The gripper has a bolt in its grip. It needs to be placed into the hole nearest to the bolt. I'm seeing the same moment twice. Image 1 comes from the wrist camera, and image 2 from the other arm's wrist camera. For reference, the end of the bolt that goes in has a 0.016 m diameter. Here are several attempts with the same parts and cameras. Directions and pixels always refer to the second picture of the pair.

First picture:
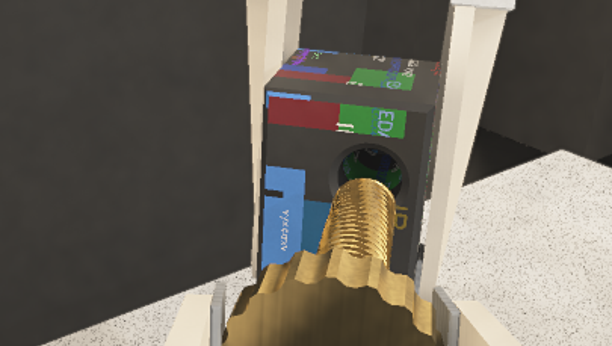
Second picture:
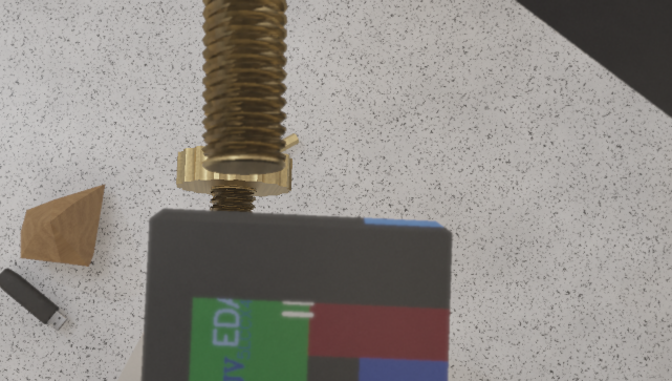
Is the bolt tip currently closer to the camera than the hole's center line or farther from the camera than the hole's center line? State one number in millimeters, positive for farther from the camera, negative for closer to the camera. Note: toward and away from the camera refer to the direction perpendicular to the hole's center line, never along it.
2.5
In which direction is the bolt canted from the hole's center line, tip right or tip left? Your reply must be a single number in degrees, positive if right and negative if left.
2
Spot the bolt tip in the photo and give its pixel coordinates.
(244, 168)
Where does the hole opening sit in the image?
(243, 223)

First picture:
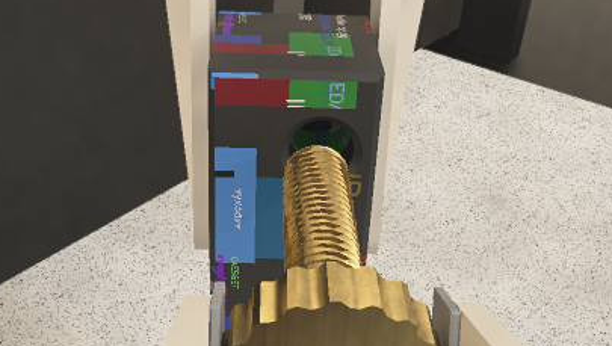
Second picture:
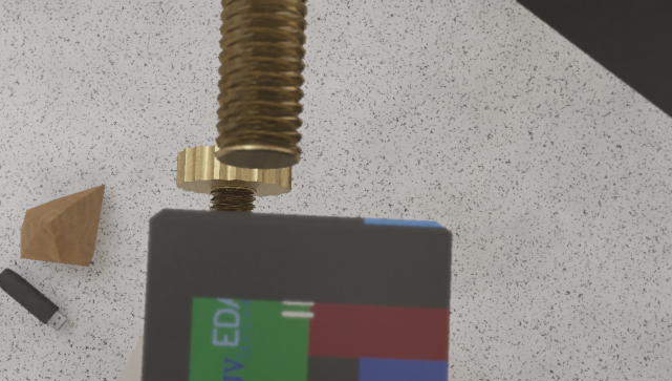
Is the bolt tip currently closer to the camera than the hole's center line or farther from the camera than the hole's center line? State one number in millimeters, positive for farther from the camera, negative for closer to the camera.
-0.5
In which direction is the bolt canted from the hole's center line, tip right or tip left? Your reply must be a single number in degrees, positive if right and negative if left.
0
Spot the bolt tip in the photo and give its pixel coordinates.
(257, 161)
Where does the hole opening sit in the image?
(243, 223)

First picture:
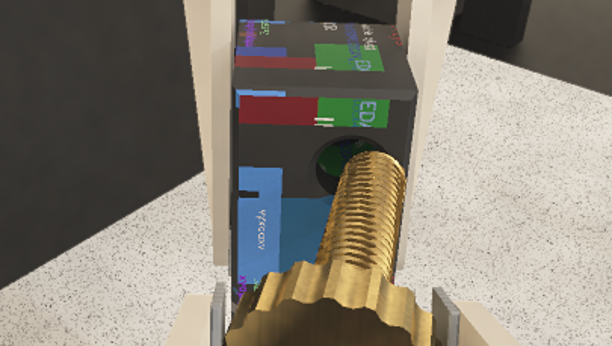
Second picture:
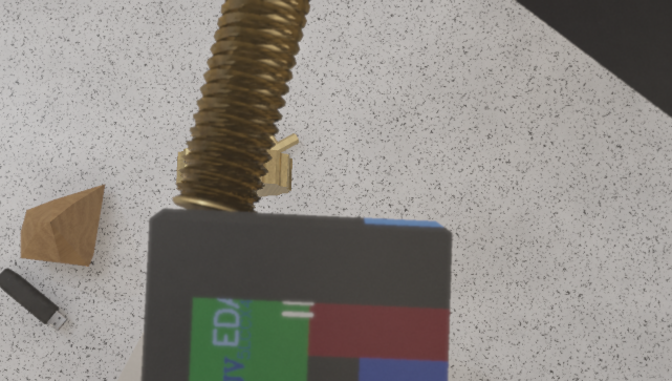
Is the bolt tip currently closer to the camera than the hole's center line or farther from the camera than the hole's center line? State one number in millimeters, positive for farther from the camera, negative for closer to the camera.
0.2
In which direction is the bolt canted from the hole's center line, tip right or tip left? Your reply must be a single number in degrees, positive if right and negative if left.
-12
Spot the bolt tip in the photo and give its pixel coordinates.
(213, 213)
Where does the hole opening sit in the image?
(243, 223)
